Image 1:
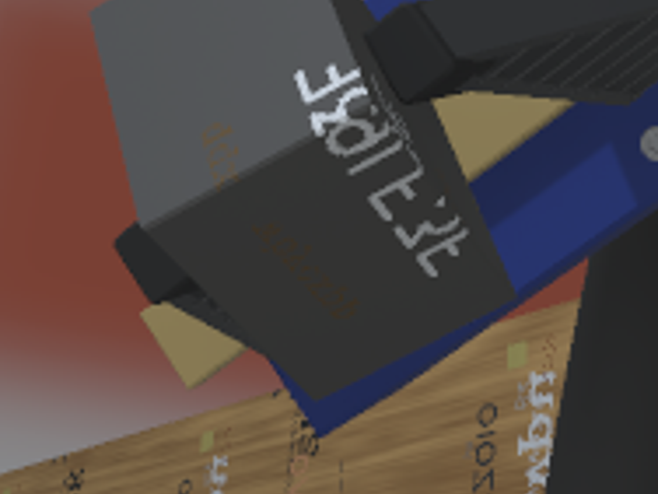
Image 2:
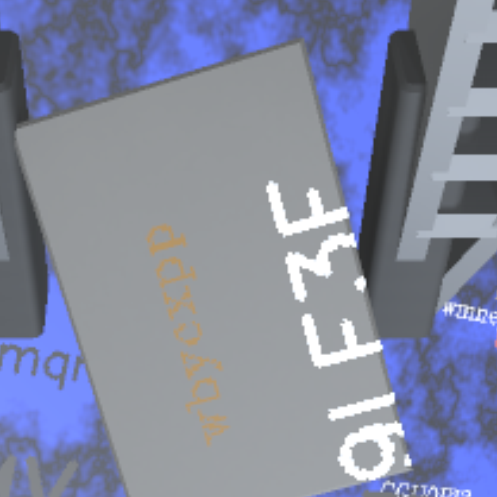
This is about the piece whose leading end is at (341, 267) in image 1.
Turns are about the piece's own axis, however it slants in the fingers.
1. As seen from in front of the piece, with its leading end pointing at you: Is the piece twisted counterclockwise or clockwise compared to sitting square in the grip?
clockwise

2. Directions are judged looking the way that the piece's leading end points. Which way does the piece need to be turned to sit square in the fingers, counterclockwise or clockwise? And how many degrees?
clockwise, 16.2 degrees

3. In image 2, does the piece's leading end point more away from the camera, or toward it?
away

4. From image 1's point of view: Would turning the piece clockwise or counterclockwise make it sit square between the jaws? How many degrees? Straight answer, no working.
counterclockwise, 16.2 degrees

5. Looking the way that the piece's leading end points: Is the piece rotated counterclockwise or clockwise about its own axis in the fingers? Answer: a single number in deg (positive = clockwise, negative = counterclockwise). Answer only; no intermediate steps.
-16.2
